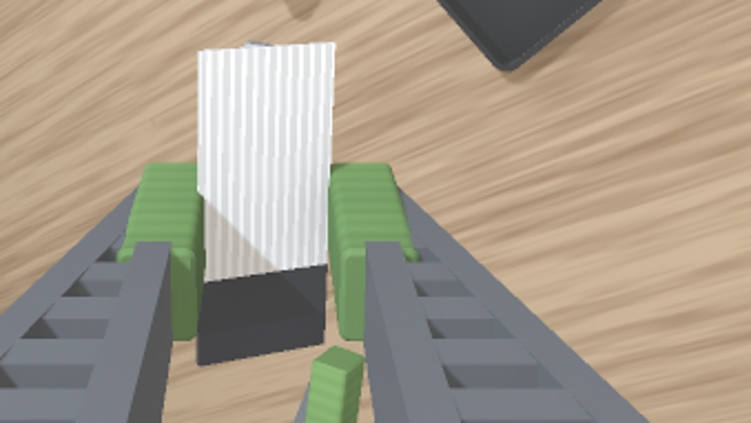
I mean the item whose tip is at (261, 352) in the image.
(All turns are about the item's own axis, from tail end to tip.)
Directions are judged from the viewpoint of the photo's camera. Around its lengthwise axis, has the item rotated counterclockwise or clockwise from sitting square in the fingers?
counterclockwise

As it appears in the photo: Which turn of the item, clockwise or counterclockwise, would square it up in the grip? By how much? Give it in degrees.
clockwise, 21.0°

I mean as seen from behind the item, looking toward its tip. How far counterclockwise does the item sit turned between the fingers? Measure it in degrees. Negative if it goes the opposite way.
+21.0

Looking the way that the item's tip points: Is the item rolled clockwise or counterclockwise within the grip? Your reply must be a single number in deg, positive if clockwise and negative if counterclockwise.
-21.0
